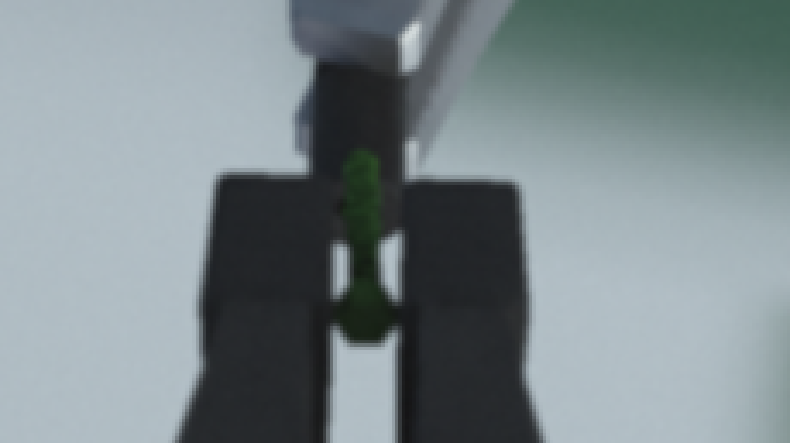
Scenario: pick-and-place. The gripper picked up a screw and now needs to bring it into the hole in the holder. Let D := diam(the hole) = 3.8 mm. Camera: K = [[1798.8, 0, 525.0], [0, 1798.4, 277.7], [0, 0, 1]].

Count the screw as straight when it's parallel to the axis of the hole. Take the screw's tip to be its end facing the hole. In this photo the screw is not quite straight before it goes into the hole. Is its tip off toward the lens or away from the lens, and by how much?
Away from the lens, 12°
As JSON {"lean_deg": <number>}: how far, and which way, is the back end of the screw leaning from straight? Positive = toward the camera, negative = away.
{"lean_deg": 12}
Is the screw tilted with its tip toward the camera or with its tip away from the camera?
It's tilted 12° with its tip away from the camera.
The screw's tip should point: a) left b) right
b
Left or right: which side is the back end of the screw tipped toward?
Right
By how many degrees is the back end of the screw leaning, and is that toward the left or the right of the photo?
2°, toward the right.
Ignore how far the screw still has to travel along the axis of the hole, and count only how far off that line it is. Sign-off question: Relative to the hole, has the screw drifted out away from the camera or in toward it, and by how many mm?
In toward the camera, 9.1 mm
